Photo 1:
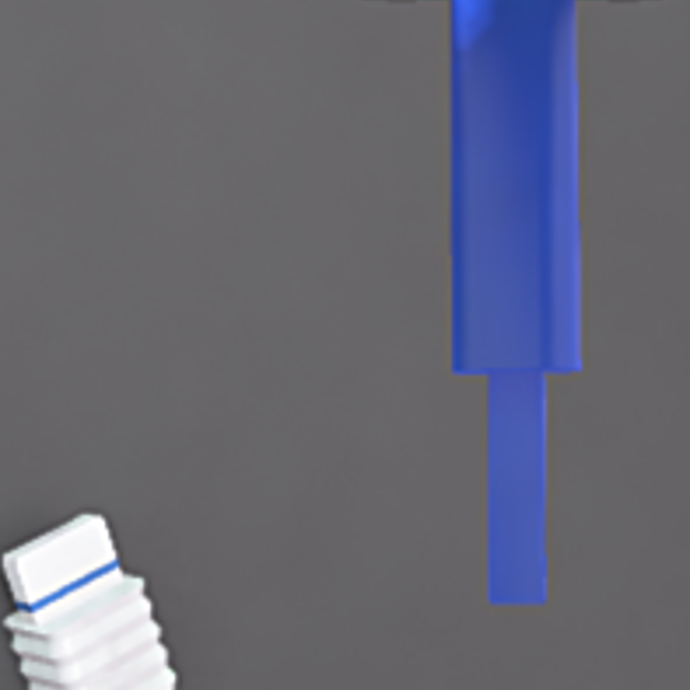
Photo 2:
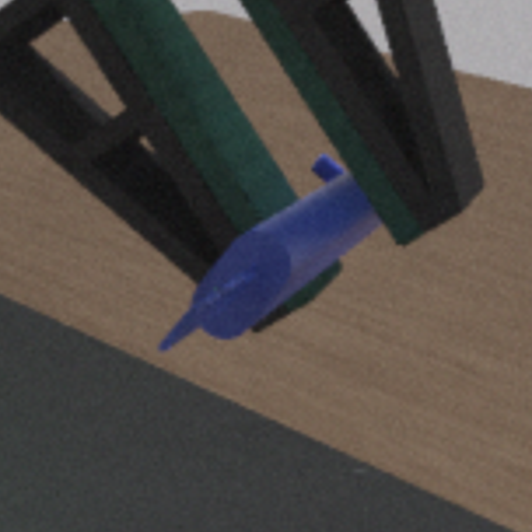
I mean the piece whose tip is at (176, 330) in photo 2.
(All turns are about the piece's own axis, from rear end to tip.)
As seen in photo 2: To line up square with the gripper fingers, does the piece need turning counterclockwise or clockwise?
Clockwise

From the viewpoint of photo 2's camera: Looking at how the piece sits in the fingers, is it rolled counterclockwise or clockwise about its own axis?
Counterclockwise

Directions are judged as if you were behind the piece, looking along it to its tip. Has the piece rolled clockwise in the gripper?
Yes
